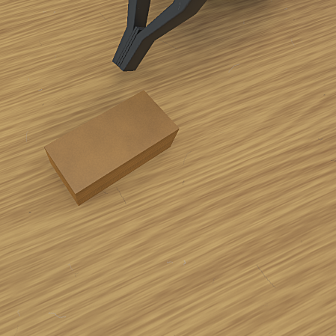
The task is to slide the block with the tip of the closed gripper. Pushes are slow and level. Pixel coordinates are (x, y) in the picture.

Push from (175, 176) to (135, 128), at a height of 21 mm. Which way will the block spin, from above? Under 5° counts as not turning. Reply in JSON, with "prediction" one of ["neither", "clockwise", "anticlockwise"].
{"prediction": "anticlockwise"}
